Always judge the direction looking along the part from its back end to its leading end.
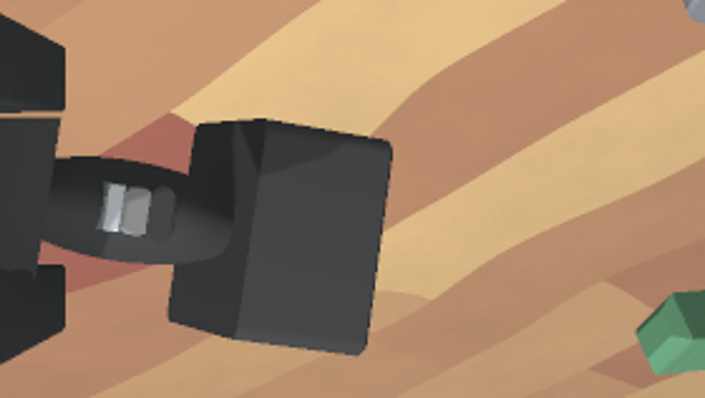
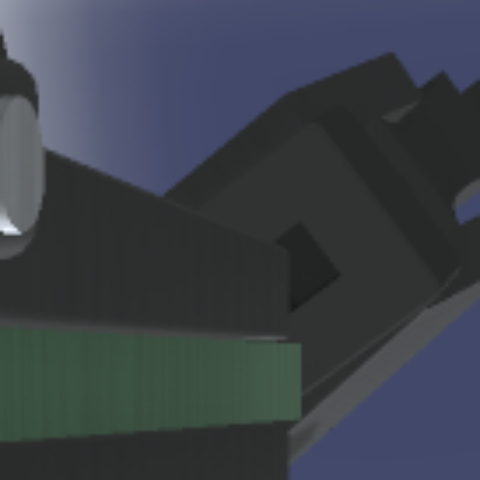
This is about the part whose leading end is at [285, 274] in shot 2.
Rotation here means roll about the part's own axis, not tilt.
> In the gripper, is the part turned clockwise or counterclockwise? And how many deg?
clockwise, 1°

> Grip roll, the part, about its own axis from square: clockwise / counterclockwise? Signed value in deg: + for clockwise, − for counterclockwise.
1
